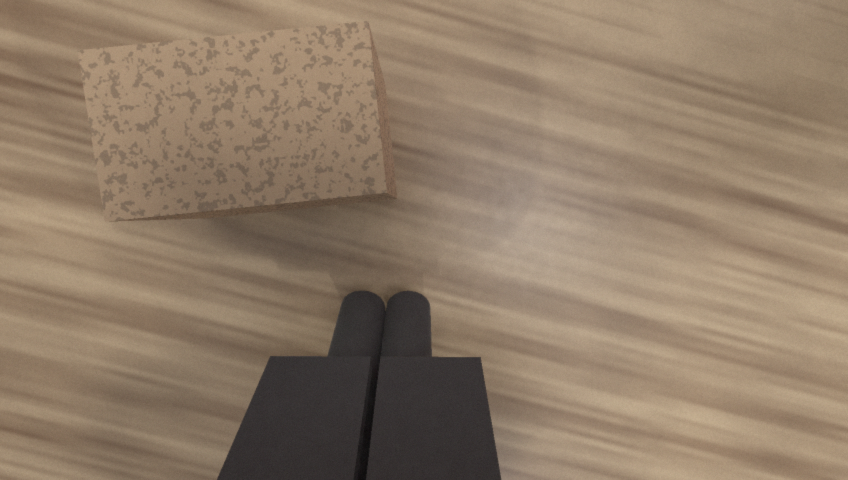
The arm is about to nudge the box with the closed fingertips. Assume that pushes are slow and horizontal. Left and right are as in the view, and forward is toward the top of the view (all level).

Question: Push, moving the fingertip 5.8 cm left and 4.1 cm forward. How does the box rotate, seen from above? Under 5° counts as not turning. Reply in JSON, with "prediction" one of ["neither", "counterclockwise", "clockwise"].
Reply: {"prediction": "clockwise"}
